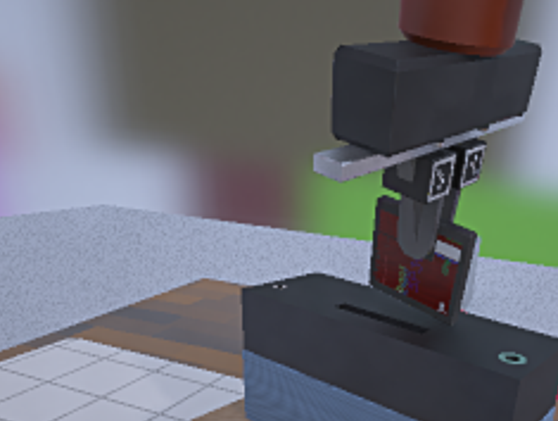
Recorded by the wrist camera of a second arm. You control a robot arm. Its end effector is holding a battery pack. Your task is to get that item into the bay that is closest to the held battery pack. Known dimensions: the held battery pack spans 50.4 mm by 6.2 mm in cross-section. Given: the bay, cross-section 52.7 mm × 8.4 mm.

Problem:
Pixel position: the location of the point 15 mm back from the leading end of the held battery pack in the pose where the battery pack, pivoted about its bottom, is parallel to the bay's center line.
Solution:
(414, 273)

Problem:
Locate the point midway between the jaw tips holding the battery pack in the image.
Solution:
(421, 251)

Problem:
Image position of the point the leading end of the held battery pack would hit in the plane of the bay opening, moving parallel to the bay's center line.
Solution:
(410, 314)

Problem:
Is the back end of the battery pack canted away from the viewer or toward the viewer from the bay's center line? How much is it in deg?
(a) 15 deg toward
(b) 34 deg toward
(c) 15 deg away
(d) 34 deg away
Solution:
a

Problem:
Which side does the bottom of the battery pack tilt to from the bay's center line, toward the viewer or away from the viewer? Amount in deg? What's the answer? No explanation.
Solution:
15 deg away

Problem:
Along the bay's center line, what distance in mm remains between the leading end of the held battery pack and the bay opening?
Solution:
6 mm

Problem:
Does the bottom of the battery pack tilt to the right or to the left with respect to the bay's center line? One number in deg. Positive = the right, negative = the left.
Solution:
-3

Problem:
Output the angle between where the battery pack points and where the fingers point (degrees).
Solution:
0

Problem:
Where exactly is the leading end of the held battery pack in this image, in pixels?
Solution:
(411, 303)

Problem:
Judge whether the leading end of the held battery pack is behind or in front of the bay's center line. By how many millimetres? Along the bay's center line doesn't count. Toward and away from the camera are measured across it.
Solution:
Hard to tell from this view: somewhere between 2 mm behind and 17 mm behind. I'd look again from closer, or from another side.

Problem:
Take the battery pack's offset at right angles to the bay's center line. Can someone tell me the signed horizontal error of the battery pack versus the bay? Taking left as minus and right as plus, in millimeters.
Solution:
+14 mm

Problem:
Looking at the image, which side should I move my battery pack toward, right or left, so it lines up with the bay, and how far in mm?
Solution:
Left, 14 mm

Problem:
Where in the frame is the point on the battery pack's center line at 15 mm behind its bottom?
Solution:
(415, 276)

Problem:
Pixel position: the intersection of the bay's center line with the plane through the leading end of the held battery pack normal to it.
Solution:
(381, 306)
